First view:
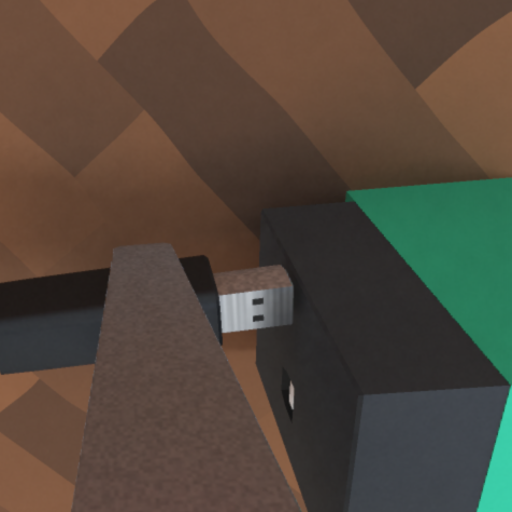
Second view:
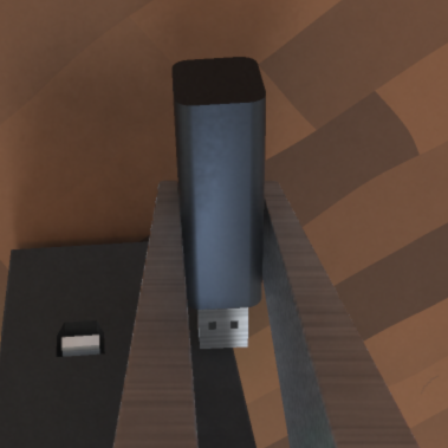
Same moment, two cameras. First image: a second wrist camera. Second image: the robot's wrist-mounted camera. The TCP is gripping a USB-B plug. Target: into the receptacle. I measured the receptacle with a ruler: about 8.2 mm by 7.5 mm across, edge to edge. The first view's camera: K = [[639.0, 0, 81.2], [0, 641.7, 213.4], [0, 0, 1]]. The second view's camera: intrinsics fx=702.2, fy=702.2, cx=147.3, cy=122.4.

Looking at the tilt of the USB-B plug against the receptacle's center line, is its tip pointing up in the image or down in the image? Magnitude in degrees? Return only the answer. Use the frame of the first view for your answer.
Up, 3 degrees
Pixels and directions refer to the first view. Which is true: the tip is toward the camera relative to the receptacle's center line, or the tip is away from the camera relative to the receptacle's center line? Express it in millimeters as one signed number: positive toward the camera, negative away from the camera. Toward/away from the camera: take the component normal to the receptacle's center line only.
17.2
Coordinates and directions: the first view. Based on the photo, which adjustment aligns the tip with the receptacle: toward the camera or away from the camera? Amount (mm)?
Away, 17.2 mm
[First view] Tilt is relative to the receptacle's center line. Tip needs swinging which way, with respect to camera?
Away from the camera.
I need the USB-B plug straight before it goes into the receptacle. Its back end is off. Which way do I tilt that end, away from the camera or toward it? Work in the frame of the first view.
Toward the camera.
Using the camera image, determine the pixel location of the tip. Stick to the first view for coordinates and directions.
[287, 291]
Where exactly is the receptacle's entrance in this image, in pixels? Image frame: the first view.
[287, 392]
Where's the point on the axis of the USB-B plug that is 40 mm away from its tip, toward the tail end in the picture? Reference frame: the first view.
[50, 321]
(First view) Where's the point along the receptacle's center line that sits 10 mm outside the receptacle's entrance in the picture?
[233, 395]
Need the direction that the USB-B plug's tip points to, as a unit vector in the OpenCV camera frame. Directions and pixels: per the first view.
[0.99, -0.14, -0.08]
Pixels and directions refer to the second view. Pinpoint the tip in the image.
[221, 331]
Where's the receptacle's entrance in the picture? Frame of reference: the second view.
[80, 337]
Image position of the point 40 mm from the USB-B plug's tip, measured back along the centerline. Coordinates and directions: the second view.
[218, 136]
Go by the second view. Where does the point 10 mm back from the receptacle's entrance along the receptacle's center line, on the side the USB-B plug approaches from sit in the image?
[77, 296]
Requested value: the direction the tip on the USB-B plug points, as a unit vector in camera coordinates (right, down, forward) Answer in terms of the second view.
[0.07, 0.85, 0.53]
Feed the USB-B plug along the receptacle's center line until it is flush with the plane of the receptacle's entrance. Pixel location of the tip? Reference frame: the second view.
[221, 338]
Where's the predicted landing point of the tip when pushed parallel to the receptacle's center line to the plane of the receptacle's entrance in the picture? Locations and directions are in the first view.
[298, 290]
